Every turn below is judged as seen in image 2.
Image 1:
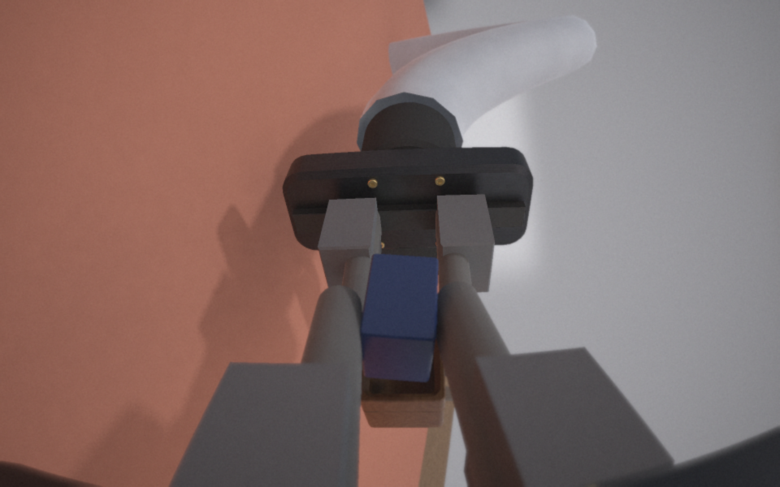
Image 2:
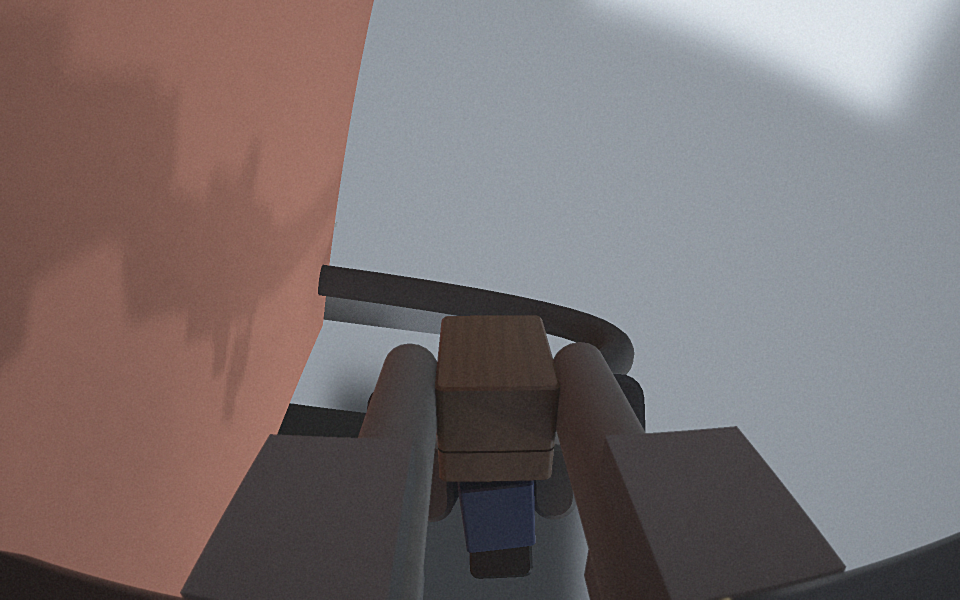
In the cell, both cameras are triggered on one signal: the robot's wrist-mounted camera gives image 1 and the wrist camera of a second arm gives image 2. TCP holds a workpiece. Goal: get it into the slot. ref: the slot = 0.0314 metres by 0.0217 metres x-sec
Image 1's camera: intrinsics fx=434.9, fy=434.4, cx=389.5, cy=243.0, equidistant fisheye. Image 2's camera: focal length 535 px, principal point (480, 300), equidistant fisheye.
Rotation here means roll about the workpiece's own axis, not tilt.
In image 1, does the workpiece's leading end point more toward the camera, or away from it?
Away
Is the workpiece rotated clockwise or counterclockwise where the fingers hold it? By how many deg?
Counterclockwise, 8°
